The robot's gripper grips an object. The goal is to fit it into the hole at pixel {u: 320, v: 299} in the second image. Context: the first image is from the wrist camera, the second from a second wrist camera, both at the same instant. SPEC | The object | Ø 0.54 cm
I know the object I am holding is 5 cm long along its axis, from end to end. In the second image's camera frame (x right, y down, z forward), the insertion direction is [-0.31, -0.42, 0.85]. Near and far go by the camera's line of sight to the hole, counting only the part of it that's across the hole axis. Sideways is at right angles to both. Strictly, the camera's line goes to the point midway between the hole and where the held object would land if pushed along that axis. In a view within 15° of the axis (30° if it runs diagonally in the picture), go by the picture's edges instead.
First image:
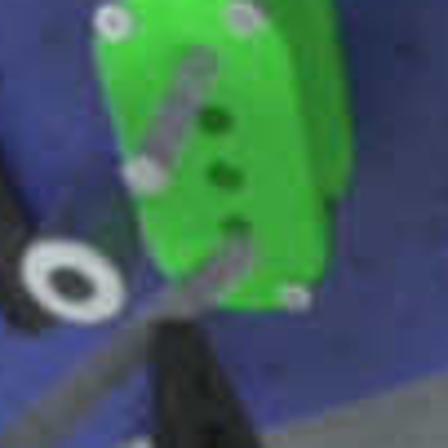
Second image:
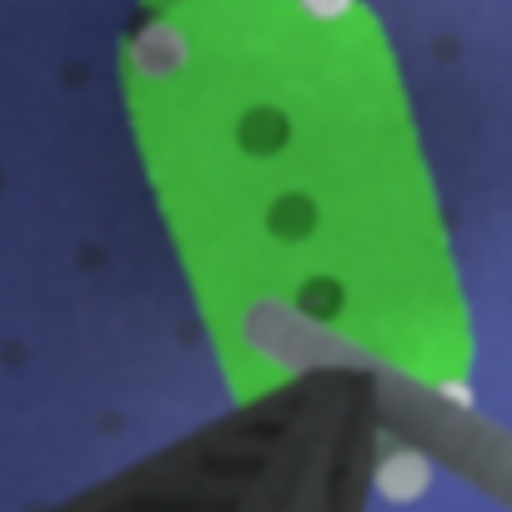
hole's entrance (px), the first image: [212, 120]
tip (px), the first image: [238, 249]
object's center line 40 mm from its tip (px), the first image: [41, 422]
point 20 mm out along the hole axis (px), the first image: [175, 205]
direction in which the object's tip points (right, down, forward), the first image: [0.66, -0.42, 0.62]
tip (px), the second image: [265, 323]
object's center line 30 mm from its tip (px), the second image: [448, 432]
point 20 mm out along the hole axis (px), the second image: [358, 362]
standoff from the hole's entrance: 20 mm
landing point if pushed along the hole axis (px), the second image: [238, 264]
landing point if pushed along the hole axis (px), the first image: [270, 161]
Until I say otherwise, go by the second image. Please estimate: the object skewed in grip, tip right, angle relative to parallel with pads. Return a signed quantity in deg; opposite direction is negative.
-41
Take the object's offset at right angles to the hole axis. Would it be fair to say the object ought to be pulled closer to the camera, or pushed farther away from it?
pushed
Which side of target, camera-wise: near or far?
Near.
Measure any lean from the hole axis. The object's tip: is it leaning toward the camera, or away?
toward
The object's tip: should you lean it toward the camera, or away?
away
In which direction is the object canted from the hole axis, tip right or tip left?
left
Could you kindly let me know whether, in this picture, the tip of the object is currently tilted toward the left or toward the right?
The tip is tilted toward the left.
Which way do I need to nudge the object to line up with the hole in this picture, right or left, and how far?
Right, 6 mm
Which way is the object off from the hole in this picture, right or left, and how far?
Left, 6 mm
